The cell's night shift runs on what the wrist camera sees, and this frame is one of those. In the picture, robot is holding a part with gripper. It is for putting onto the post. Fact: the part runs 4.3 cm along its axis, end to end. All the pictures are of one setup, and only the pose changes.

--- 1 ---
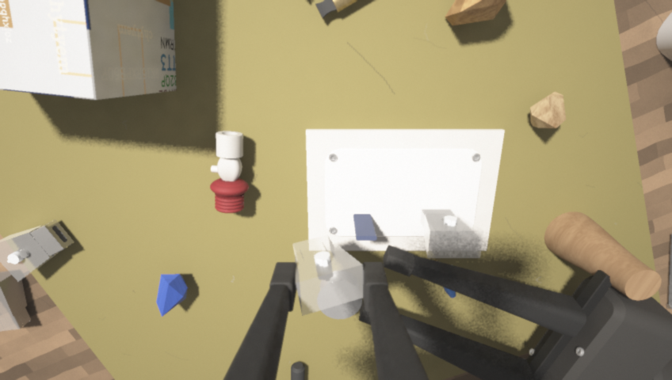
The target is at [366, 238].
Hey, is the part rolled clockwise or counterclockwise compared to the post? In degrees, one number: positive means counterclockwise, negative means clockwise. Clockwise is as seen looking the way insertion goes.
7
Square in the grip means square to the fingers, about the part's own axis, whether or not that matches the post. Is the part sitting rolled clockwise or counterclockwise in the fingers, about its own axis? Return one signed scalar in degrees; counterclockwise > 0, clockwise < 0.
7
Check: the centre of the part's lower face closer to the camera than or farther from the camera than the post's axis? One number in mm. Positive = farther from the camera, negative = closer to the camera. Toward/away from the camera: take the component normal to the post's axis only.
-2.6
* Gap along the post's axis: 14.7 mm

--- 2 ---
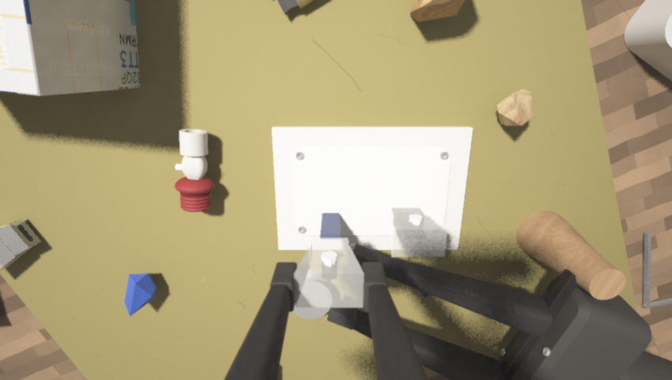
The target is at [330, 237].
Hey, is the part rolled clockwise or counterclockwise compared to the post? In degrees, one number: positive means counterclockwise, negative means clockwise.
0
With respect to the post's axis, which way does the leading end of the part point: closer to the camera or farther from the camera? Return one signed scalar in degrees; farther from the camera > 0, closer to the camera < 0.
0
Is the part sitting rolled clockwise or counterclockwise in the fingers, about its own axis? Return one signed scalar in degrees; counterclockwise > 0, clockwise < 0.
0
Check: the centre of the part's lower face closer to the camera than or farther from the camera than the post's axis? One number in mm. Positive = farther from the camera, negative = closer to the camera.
0.1
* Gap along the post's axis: 11.4 mm

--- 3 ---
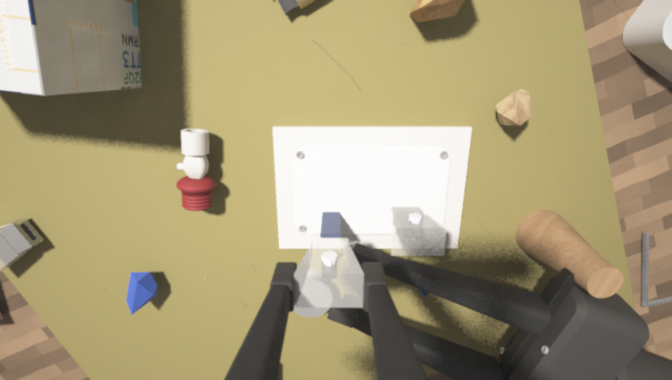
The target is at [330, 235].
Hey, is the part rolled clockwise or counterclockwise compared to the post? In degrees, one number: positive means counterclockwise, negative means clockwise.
0
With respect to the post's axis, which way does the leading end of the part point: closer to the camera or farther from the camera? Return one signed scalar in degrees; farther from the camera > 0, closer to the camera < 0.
0
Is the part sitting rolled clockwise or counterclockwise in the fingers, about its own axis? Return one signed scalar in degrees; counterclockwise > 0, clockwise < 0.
0
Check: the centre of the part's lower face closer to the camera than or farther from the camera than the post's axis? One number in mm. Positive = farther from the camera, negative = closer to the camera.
0.1
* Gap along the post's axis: 13.3 mm

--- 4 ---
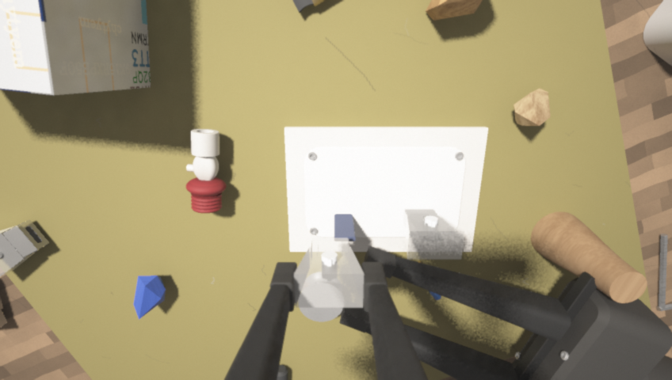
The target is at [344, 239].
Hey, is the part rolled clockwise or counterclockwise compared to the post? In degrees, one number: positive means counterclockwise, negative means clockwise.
0
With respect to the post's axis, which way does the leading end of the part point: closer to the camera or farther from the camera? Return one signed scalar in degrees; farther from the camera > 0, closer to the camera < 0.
0
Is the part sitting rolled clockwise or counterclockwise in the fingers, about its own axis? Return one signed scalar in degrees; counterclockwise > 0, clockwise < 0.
0
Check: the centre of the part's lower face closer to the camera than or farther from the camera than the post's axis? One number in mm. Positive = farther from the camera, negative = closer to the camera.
0.5
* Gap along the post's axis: 7.9 mm

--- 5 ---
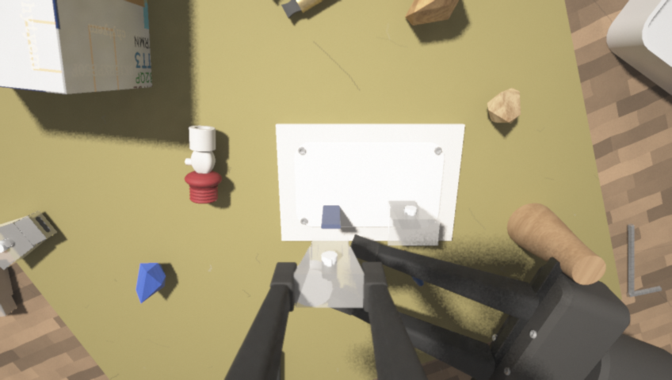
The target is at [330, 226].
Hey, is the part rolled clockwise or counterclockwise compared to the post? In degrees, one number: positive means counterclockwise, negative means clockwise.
0
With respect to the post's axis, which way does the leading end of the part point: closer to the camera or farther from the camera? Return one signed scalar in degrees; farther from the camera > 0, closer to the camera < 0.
0
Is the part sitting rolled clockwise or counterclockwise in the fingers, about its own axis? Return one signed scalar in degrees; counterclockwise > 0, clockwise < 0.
0
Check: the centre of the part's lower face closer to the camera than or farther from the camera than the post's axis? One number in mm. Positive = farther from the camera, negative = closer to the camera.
0.0
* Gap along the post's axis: 26.4 mm

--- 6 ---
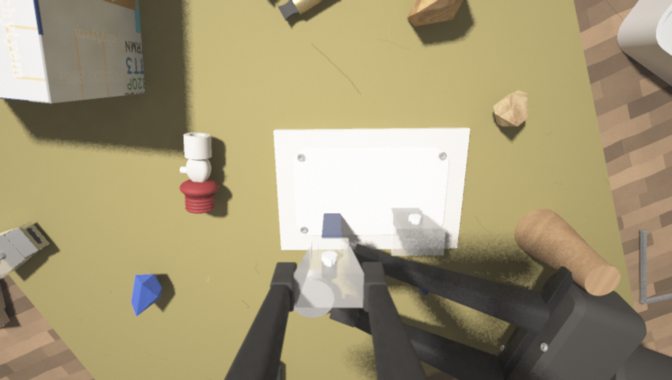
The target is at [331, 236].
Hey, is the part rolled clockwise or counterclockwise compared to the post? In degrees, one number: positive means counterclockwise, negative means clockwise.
-1
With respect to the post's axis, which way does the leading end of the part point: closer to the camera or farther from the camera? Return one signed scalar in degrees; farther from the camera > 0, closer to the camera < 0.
0
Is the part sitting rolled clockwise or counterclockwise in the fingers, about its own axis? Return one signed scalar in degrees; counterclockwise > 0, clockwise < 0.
0
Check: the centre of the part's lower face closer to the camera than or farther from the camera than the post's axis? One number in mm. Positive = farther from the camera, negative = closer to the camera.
-2.1
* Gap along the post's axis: 16.3 mm

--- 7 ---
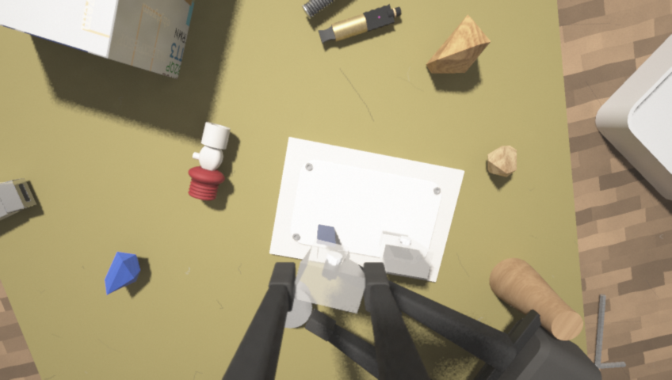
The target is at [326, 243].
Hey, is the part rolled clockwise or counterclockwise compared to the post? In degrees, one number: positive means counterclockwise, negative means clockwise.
-4
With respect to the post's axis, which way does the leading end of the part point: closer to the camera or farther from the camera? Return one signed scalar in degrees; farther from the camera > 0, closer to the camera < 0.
-2
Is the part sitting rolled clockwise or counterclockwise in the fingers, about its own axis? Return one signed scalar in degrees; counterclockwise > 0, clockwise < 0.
-15
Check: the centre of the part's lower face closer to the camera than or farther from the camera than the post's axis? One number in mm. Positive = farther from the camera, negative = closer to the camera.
-3.7
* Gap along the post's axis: 24.8 mm

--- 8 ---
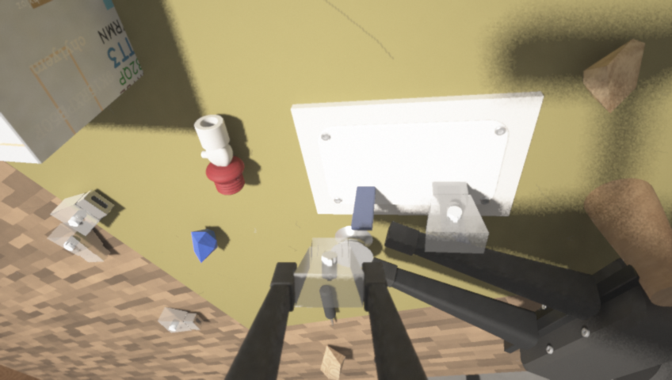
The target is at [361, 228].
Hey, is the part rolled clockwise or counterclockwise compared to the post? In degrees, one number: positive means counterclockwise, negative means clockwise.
-6
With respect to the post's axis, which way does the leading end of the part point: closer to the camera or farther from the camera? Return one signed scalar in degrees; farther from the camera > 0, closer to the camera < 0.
27
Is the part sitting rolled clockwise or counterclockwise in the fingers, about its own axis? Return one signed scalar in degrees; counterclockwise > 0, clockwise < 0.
0
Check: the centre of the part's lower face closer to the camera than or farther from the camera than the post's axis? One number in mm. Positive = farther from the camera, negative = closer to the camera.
4.2
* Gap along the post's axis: 12.6 mm
